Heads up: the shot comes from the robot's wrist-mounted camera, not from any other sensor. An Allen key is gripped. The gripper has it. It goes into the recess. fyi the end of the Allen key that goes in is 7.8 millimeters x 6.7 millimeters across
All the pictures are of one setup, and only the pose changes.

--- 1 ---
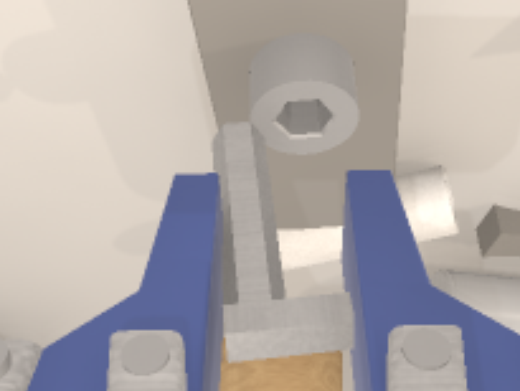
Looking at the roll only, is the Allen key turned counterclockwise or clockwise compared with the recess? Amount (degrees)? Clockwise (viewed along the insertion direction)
4° clockwise
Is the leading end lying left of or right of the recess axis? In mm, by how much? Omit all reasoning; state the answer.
10 mm left
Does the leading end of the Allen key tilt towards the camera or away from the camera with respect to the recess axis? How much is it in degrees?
3° away
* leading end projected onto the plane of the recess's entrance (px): (237, 134)
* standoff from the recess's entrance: 0 mm

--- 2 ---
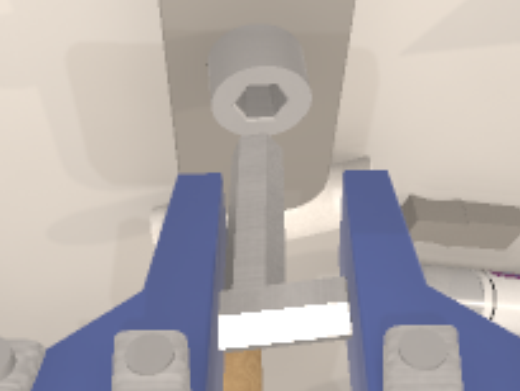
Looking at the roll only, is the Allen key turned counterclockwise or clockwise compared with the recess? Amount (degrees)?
11° counterclockwise
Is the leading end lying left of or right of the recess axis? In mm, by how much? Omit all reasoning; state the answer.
2 mm left
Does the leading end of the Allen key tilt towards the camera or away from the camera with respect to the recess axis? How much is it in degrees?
13° away
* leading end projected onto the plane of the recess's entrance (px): (251, 105)
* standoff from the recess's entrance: 9 mm

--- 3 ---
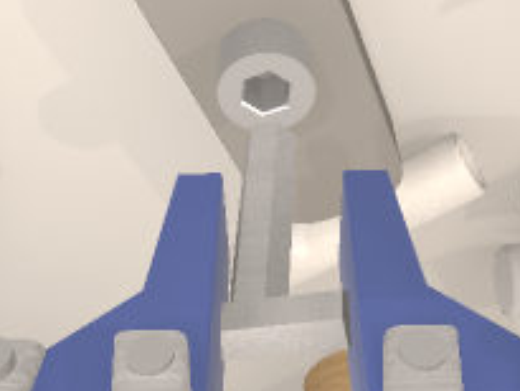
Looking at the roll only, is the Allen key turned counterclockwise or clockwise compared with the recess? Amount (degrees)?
6° clockwise
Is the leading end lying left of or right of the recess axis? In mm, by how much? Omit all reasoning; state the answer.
0 mm
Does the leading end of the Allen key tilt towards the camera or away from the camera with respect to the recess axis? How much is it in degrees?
3° towards
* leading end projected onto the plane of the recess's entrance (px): (268, 86)
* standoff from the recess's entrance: 12 mm

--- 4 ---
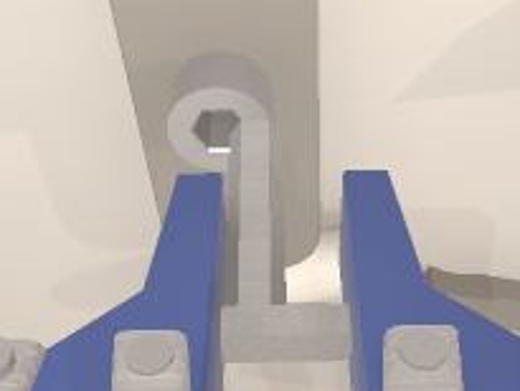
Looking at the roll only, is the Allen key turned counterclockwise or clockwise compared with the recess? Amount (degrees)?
2° clockwise
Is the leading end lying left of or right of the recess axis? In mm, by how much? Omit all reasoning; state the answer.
5 mm right
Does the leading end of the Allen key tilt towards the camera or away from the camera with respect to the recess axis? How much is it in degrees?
10° towards
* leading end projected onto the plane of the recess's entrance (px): (256, 122)
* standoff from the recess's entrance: 2 mm

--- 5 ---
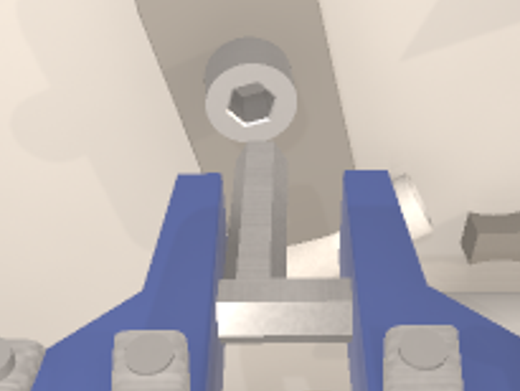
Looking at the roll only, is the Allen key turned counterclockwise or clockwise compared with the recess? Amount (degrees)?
13° clockwise
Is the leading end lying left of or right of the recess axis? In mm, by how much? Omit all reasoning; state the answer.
1 mm right
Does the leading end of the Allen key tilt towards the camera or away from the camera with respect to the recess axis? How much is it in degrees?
3° away
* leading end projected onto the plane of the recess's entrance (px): (253, 94)
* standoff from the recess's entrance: 19 mm

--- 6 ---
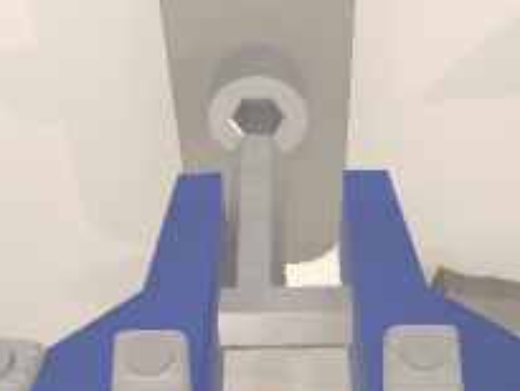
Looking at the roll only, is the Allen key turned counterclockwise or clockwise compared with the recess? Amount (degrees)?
0°
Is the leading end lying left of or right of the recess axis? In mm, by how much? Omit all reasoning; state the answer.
0 mm
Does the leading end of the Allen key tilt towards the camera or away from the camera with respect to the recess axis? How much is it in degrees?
0°
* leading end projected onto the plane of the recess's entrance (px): (258, 119)
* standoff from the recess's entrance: 8 mm
